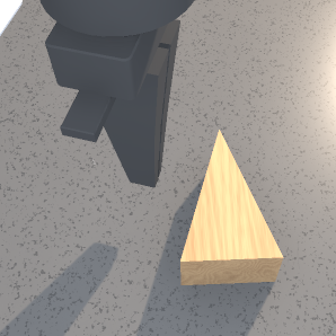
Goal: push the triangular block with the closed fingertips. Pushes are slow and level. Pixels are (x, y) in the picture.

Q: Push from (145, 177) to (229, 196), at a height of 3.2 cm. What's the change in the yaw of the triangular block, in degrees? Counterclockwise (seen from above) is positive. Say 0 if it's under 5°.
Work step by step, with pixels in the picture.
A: In the picture, it goes mostly right.
The center of mass is at (225, 225). Projected to the push's height, it's at (226, 215).
The push's line passes above the center of mass.
Pushing right, above the center of mass, turns it clockwise.
Answer: -21
